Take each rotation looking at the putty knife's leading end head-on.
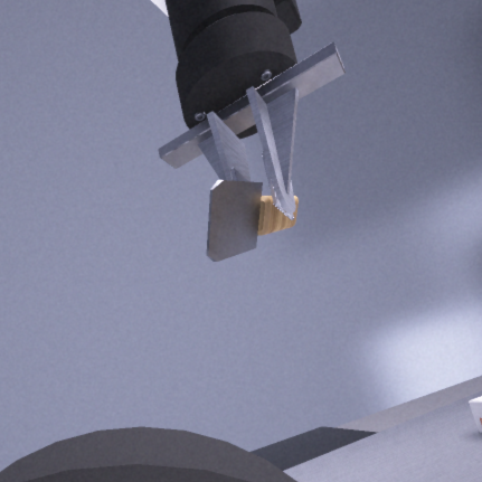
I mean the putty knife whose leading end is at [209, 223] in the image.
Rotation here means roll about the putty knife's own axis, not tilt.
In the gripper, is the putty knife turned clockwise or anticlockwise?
clockwise

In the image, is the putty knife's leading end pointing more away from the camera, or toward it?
toward
